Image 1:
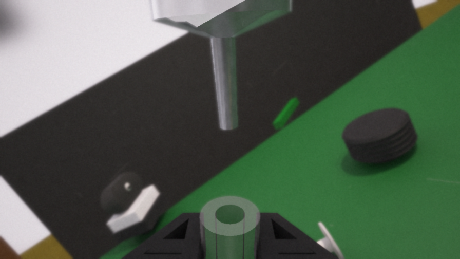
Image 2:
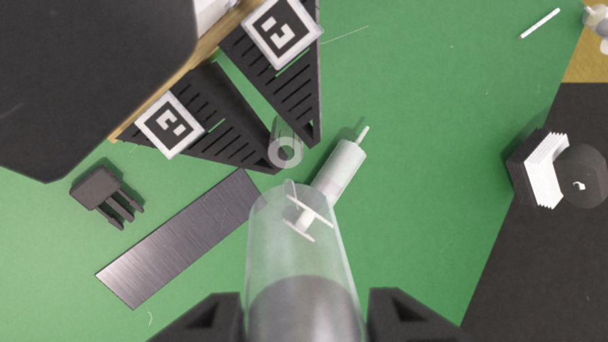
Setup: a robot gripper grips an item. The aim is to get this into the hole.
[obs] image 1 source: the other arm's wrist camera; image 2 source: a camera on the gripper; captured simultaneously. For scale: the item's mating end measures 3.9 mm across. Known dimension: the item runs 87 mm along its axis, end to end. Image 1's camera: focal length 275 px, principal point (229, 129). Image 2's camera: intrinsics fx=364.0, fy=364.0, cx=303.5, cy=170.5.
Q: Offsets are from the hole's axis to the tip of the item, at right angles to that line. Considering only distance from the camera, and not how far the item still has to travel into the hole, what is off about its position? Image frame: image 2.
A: It is too far from the camera
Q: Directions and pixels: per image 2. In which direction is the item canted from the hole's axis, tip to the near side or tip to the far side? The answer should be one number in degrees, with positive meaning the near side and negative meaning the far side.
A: -1
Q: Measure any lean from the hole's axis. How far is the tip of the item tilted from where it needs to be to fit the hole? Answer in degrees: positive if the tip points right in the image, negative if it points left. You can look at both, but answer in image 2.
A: -4°
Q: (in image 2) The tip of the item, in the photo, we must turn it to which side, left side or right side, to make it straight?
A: right
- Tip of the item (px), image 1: (228, 126)
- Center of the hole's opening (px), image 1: (229, 213)
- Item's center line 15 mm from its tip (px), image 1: (222, 37)
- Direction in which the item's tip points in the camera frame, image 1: [0.06, 0.94, 0.34]
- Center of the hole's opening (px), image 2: (285, 153)
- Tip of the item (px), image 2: (288, 183)
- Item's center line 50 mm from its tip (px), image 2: (303, 331)
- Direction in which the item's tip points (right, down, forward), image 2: [-0.09, -0.48, 0.87]
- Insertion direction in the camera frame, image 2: [-0.02, -0.49, 0.87]
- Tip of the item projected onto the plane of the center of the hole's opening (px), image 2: (289, 155)
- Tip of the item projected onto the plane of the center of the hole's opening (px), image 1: (228, 209)
